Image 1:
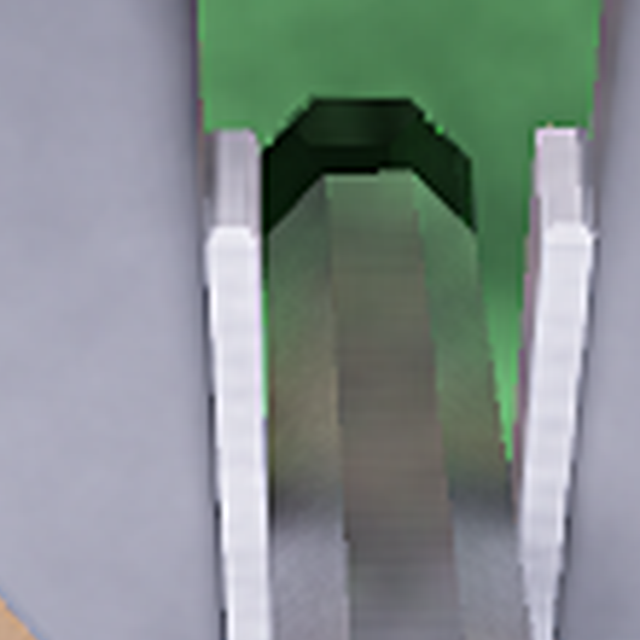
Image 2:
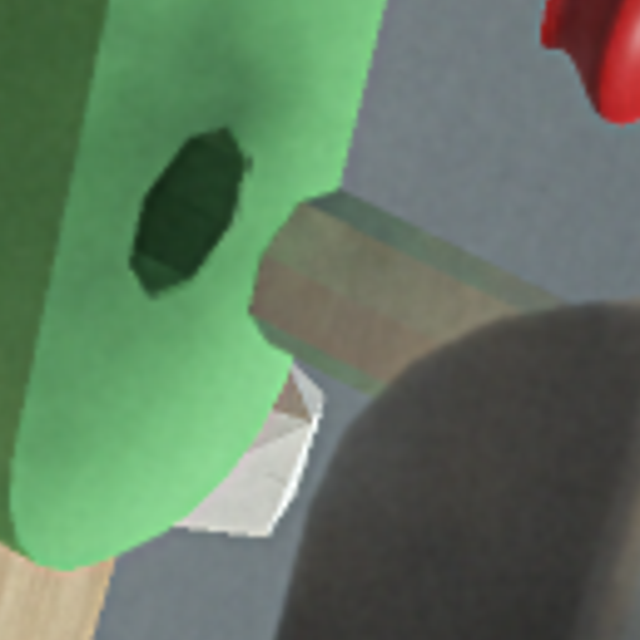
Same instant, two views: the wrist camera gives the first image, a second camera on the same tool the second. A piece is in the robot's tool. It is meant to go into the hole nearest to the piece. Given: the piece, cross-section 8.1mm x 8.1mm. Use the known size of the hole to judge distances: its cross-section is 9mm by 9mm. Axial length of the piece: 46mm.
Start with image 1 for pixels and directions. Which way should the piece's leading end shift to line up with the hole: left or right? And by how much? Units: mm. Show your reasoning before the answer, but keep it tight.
Tip at (370, 275), hole at (360, 213)
Gap along the axis ≈ 7.0 mm
Pushed straight in, it lands at (365, 210)
Its miss has a component of 5.0 px right
Scale that way ≈ 24.45 px/mm
Offset = 5.0 / 24.45 = 0.2 mm
So: 0.2 mm left
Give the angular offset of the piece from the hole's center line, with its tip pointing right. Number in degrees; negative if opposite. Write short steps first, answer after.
Tip at (370, 275)
30 mm back along its center line: (396, 626)
If it were straight, that would be at (397, 626)
The difference has a component of 0.5 px left
At about 31.08 px/mm, that's 0.5 / 31.08 = 0.0 mm
Its back end leans asin(0.0 / 30) = 0° that way
So: 0
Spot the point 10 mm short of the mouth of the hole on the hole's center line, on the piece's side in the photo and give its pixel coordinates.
(367, 307)
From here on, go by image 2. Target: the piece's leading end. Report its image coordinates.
(299, 264)
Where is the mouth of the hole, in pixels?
(192, 212)
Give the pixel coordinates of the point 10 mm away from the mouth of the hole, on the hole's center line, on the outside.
(347, 291)
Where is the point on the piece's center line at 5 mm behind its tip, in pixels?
(378, 304)
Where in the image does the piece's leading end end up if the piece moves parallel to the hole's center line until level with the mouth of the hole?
(191, 209)
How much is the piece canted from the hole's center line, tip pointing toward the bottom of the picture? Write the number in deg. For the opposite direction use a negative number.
0
